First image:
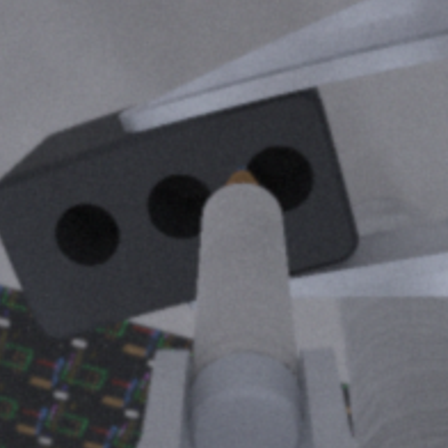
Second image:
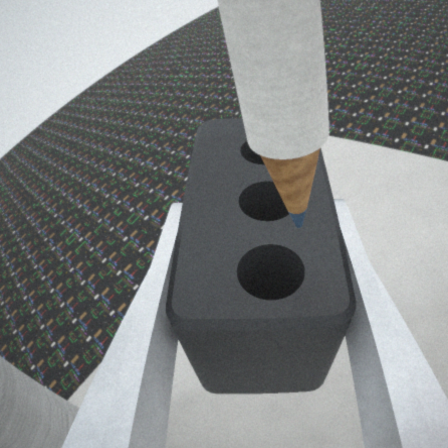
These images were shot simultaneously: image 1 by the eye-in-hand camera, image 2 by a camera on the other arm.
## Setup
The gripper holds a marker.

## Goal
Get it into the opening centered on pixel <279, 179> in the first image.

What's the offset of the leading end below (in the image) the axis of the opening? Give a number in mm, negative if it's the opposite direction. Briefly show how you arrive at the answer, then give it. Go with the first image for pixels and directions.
Leading end at [241, 168], opening at [279, 179]
Gap along the axis ≈ 8.6 mm
Pushed straight in, it lands at [242, 159]
Its miss has a component of 18.7 px up in the image
Scale that way ≈ 3.94 px/mm
Offset = 18.7 / 3.94 = 4.7 mm
Answer: -4.7

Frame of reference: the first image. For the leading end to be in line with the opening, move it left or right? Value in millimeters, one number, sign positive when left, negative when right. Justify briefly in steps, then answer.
Leading end at [241, 168], opening at [279, 179]
Gap along the axis ≈ 8.6 mm
Pushed straight in, it lands at [242, 159]
Its miss has a component of 37.0 px left
Scale that way ≈ 4.1 px/mm
Offset = 37.0 / 4.1 = 9.0 mm
Answer: -9.0

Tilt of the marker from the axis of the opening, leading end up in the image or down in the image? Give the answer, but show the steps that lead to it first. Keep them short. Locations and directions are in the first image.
Leading end at [241, 168]
50 mm back along its center line: [243, 274]
If it were straight, that would be at [230, 241]
The difference has a component of 34.1 px down in the image
At about 5.22 px/mm, that's 34.1 / 5.22 = 6.5 mm
Its rear end leans asin(6.5 / 50) = 7° that way, so its leading end points up in the image
Answer: up
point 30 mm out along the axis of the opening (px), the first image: [280, 217]
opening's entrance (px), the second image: [270, 270]
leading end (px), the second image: [299, 225]
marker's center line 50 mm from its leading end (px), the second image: [272, 21]
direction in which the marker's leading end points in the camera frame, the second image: [0.15, 0.70, 0.70]
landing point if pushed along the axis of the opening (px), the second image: [296, 247]

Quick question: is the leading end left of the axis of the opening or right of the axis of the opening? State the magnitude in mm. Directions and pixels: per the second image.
right, 6.3 mm

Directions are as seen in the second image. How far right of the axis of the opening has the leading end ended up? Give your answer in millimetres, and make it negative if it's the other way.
6.3

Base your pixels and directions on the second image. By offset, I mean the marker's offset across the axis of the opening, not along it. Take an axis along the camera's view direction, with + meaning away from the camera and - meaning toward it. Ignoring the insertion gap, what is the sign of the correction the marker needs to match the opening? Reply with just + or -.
-

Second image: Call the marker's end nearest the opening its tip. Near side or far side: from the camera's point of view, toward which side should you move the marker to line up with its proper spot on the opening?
Near side
